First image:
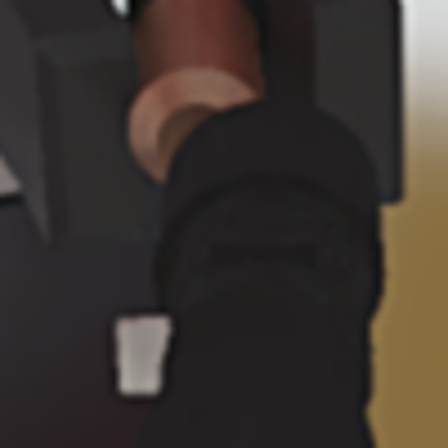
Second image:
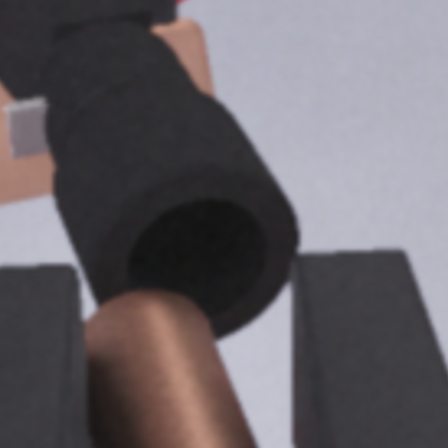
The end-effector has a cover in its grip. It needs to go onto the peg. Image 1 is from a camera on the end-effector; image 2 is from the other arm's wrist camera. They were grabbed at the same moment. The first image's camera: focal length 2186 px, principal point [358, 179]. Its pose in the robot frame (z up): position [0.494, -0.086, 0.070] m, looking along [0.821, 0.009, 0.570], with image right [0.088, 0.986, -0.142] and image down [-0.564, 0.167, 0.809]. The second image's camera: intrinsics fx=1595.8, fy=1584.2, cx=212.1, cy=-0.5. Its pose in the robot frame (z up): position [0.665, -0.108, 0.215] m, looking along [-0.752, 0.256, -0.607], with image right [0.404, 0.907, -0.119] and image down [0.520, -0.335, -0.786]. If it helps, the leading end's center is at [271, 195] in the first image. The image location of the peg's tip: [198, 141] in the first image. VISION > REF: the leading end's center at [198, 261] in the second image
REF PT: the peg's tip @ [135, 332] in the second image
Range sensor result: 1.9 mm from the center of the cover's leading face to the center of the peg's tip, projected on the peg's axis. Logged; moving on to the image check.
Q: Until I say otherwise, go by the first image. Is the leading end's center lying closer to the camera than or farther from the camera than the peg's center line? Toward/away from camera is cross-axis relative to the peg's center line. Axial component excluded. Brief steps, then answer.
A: The first image: leading end at [271, 195], peg at [198, 141]
The second image: leading end at [198, 261], peg at [135, 332]
Let g be the gap along the axis, d the offset away from the first image's camera, and s the offset to the right in the first image
s ≈ 4.3 mm
In the first image it looks 3.3 mm out along the axis: 0.42 g + 0.91 d - 0.03 s = 3.3
In the second image it looks 2.7 mm out along the axis: 0.63 g + 0.76 d - 0.18 s = 2.7
Solving: g = 2.2 mm, d = 2.8 mm
Final answer: Farther

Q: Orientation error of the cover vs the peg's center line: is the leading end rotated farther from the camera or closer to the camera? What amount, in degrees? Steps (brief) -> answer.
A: If it were straight, the cover would be seen about 27° from end-on
It's seen about 26° from end-on
Its back end leans 27 - 26 = 1° closer to the camera, so its leading end points farther from the camera
Final answer: 1 deg farther

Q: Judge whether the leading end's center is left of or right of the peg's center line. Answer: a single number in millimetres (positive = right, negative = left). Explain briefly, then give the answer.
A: Leading end at [271, 195], peg at [198, 141]
Gap along the axis ≈ 1.9 mm
Pushed straight on, it lands at [270, 181]
Its miss has a component of 70.3 px right
Scale that way ≈ 16.51 px/mm
Offset = 70.3 / 16.51 = 4.3 mm
Final answer: +4.3

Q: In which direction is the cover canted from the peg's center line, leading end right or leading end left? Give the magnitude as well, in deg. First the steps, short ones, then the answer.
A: Leading end at [271, 195]
20 mm back along its center line: [267, 365]
If it were straight, that would be at [287, 366]
The difference has a component of 19.8 px left
At about 19.23 px/mm, that's 19.8 / 19.23 = 1.0 mm
Its back end leans asin(1.0 / 20) = 3° that way, so its leading end points right
Final answer: 3 deg right

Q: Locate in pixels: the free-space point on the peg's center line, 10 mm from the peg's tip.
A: [199, 216]

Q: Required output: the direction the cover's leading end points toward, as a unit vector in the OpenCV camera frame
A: [-0.02, -0.44, 0.90]

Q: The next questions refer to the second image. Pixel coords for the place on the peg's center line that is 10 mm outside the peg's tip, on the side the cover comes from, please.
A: [103, 238]

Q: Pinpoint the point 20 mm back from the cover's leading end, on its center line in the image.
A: [114, 103]

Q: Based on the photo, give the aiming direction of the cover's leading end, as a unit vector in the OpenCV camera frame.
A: [0.30, 0.41, -0.86]

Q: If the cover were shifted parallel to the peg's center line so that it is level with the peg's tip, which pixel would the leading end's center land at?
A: [205, 279]
